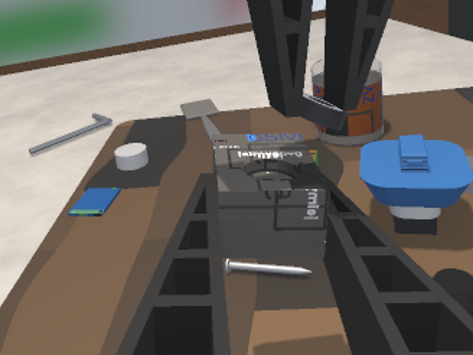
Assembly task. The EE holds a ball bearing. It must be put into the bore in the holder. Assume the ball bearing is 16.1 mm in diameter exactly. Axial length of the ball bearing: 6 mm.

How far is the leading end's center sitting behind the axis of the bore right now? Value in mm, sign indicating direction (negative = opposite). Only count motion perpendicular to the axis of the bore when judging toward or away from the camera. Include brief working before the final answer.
Leading end at (314, 119), bore at (271, 166)
Gap along the axis ≈ 13.4 mm
Pushed straight in, it lands at (311, 160)
Its miss has a component of 9.8 px away from the viewer
Scale that way ≈ 1.42 px/mm
Offset = 9.8 / 1.42 = 6.9 mm
So: +6.9
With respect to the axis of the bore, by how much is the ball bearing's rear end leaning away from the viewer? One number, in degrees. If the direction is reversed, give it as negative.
+12
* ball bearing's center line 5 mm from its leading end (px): (320, 103)
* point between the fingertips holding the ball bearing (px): (312, 107)
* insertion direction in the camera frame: [0.00, 0.96, 0.30]
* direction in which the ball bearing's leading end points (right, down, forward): [-0.35, 0.93, 0.15]
